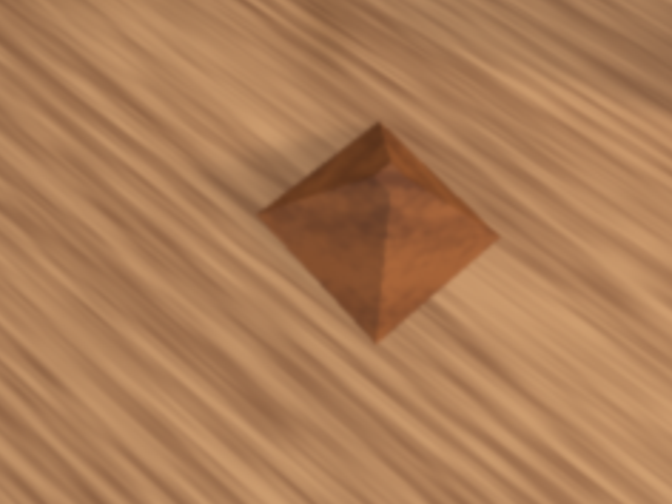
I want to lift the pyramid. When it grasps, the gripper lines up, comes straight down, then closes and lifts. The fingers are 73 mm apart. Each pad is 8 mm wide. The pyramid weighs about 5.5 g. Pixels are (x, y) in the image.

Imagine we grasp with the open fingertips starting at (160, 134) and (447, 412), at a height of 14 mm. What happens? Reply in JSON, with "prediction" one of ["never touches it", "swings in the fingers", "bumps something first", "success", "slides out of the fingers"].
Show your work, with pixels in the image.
Way in: clear.
Between the pads: nothing. They close 12 mm to the side of it.
Answer: {"prediction": "never touches it"}
